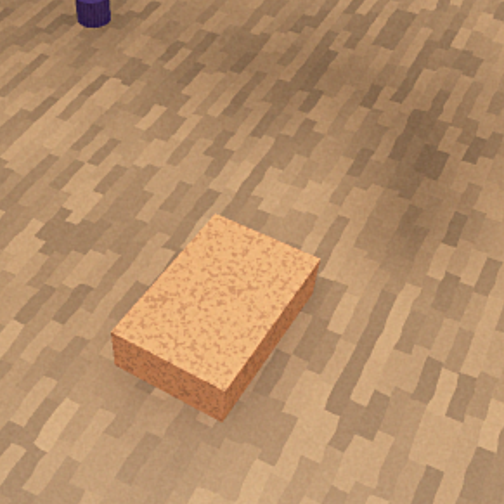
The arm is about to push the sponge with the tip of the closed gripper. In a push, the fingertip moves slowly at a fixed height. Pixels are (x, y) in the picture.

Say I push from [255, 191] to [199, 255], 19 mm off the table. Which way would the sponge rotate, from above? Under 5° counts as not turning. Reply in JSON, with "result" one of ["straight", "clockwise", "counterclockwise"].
{"result": "counterclockwise"}
